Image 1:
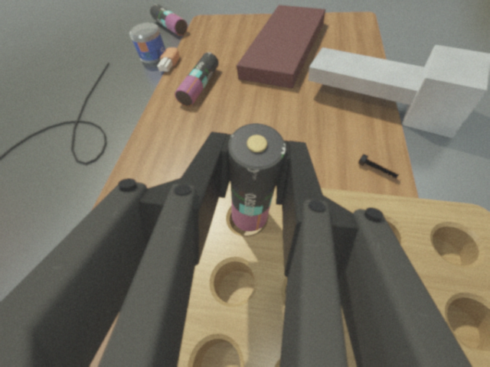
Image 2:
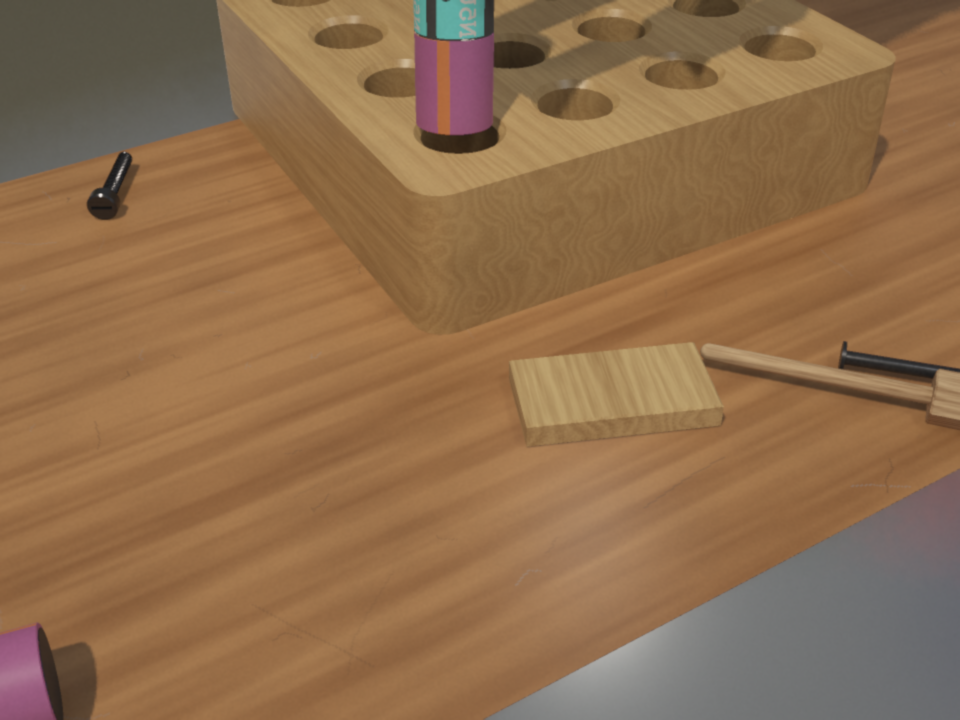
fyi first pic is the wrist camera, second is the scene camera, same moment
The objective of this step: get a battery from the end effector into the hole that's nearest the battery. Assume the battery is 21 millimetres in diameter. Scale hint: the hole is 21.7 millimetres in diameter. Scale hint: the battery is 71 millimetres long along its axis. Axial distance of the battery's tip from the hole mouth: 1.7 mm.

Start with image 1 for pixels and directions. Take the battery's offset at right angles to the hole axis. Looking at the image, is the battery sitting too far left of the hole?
No
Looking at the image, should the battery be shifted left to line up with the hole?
Yes
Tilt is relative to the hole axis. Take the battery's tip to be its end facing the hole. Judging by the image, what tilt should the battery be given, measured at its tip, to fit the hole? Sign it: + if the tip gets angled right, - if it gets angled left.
5.5°
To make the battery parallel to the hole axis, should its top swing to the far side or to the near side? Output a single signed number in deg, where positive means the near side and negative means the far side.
-7.7
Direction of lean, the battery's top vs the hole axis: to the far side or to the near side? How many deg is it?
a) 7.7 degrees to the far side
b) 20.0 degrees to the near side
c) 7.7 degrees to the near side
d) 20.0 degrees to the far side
c
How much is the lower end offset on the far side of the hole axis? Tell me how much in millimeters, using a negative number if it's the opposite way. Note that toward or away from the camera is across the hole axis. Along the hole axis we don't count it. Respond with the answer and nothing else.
0.2
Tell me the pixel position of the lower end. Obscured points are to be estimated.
(249, 214)
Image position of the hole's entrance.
(247, 216)
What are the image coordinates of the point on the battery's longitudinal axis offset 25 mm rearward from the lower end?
(251, 196)
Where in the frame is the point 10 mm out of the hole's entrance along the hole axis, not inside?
(245, 208)
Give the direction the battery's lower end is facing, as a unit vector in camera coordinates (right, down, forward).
[-0.03, 0.48, 0.88]
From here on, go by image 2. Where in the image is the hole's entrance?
(459, 130)
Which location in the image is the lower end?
(454, 123)
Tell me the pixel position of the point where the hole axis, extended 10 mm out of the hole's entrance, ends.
(459, 97)
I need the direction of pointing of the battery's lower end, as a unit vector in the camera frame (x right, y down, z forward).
[-0.01, 0.87, 0.49]
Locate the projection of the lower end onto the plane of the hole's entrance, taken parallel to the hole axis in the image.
(454, 128)
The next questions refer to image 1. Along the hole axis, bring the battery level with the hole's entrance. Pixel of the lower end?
(250, 215)
